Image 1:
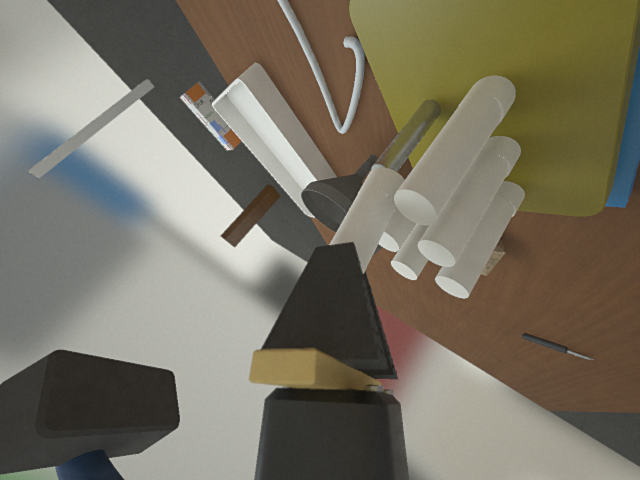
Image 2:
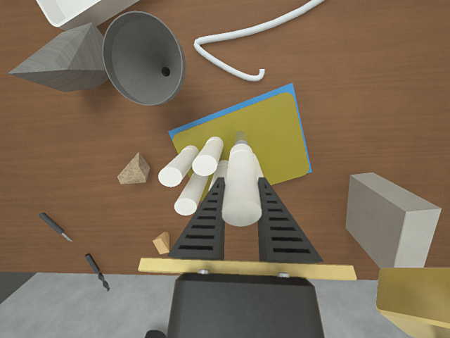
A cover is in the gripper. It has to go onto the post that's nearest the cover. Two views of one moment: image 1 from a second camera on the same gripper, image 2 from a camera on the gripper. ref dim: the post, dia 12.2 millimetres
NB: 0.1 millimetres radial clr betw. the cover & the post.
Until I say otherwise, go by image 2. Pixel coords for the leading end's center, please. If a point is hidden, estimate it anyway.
(241, 154)

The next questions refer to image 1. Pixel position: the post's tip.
(381, 173)

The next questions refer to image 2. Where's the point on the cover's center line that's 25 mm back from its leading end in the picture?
(241, 167)

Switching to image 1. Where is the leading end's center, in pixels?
(387, 181)

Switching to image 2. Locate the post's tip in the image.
(241, 146)

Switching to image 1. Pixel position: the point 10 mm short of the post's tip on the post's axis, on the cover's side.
(371, 186)

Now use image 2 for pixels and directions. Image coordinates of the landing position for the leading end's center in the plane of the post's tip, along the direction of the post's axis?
(241, 152)

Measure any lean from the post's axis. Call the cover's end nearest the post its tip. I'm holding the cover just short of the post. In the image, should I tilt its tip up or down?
Down

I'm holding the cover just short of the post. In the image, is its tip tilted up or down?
Up

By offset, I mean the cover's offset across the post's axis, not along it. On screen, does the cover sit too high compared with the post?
No

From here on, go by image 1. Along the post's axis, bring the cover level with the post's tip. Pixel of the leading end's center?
(391, 176)

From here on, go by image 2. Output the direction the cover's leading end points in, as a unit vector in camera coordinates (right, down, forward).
[0.08, -0.49, 0.87]

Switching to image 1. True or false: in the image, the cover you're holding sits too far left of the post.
False

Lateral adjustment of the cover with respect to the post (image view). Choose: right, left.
Left

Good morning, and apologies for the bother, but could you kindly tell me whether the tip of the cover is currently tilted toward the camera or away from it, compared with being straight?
Away

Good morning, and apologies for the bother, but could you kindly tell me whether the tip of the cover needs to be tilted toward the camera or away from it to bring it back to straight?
Toward
